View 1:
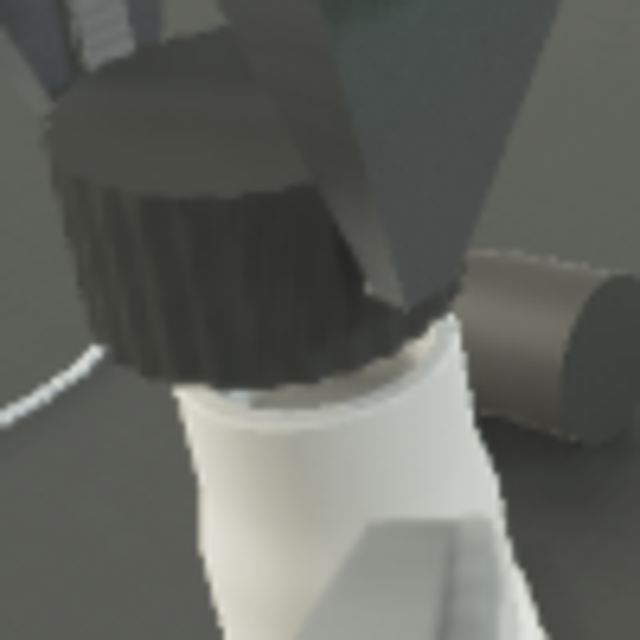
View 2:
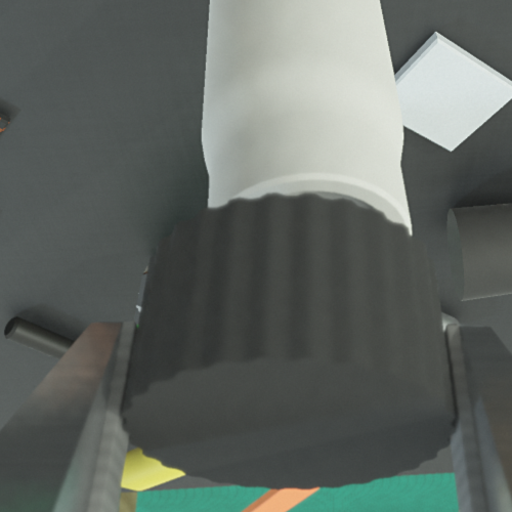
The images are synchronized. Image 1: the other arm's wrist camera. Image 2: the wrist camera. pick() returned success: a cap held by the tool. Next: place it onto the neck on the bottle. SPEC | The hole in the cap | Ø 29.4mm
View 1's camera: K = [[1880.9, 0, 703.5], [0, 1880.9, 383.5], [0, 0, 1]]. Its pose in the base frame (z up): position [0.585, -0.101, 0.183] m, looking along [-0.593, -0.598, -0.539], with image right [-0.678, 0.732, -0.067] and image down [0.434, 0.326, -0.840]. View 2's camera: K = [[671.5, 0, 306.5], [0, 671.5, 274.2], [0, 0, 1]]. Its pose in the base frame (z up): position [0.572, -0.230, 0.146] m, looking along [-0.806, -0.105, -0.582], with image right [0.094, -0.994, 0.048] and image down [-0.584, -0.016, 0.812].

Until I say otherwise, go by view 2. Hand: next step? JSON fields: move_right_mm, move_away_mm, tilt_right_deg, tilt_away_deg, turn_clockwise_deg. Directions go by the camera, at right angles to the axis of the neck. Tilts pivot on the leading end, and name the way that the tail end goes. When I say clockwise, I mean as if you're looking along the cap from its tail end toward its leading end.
{"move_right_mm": 2.5, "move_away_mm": 4.9, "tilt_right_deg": 3, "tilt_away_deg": 0, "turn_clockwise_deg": 0}

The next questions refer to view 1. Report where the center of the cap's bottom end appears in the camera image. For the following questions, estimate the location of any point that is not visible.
x=278, y=286

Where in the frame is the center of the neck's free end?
x=316, y=346

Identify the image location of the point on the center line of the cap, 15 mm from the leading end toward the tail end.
x=252, y=141

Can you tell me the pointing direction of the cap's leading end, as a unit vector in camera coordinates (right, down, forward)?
[0.03, 0.82, 0.57]

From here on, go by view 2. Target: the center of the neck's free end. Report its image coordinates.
x=309, y=248

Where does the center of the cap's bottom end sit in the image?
x=292, y=289

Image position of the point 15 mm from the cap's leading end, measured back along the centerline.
x=290, y=403

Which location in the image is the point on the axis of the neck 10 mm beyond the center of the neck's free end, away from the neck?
x=313, y=310

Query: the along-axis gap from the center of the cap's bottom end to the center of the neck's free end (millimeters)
10.0 mm

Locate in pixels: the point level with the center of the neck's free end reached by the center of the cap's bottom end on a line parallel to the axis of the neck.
x=289, y=226

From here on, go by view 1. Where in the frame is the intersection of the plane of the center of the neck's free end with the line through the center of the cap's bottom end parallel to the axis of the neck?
x=298, y=376
